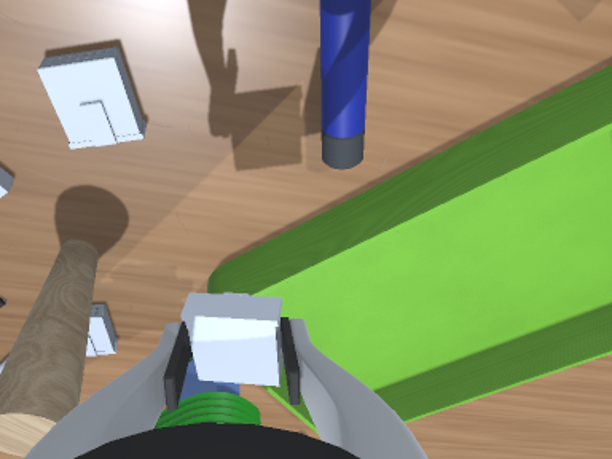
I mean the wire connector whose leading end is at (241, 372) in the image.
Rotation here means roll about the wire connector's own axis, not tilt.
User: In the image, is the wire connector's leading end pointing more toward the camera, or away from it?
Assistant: away

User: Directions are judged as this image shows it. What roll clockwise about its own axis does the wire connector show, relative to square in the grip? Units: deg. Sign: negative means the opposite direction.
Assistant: 11

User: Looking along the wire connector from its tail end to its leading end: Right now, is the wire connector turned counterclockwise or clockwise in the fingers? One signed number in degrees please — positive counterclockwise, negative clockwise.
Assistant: -11

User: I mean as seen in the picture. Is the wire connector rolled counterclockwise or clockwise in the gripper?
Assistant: clockwise
